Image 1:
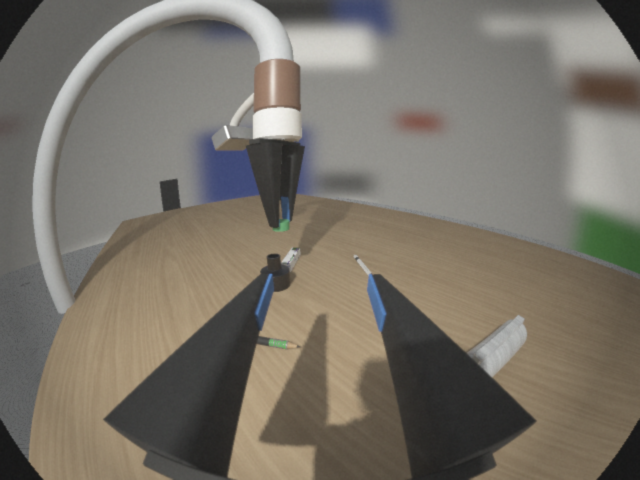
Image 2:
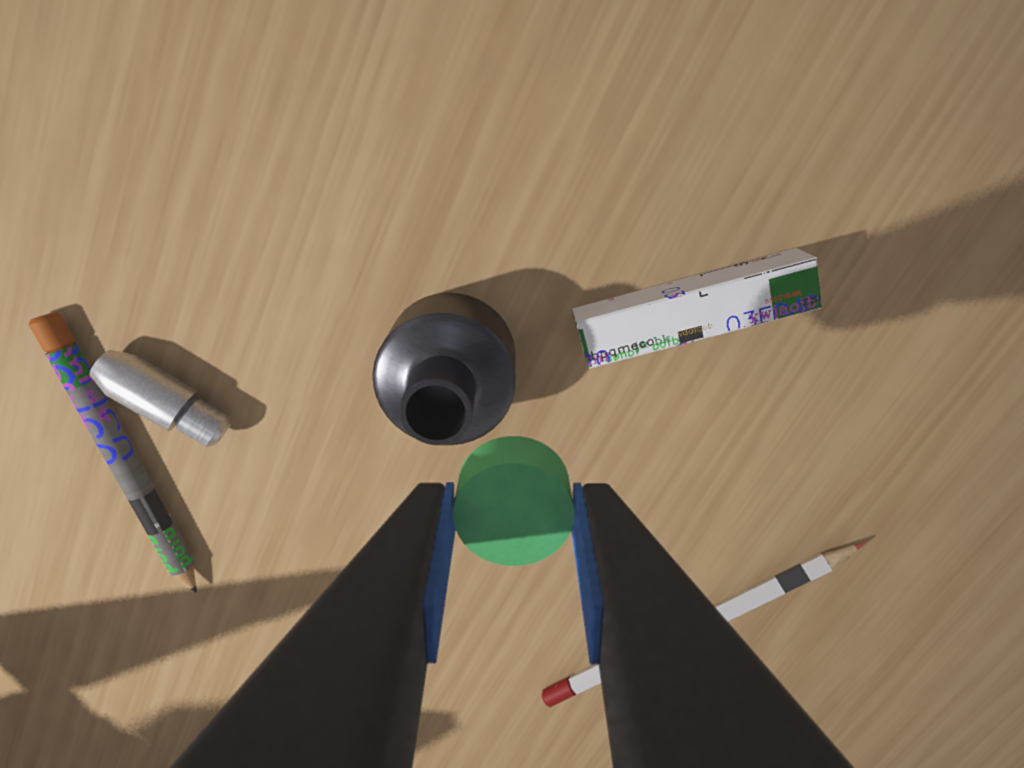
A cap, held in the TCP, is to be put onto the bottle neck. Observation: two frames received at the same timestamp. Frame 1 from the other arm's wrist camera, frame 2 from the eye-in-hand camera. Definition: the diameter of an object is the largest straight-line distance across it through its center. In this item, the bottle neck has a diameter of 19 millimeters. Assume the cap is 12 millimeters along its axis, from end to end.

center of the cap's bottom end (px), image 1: [281, 229]
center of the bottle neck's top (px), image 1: [273, 255]
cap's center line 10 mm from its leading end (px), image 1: [280, 222]
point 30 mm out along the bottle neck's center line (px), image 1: [271, 234]
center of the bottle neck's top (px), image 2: [435, 413]
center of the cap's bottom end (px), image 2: [513, 485]
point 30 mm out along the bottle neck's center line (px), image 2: [419, 471]
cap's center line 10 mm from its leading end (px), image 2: [513, 511]
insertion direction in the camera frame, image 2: [0.00, -0.38, 0.93]
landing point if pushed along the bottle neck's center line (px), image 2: [513, 420]
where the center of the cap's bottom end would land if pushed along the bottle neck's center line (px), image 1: [282, 251]
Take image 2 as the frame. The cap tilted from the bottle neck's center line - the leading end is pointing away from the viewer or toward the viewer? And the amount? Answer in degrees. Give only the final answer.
0°
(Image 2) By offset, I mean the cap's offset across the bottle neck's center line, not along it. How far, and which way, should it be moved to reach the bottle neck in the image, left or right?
20.3 mm left
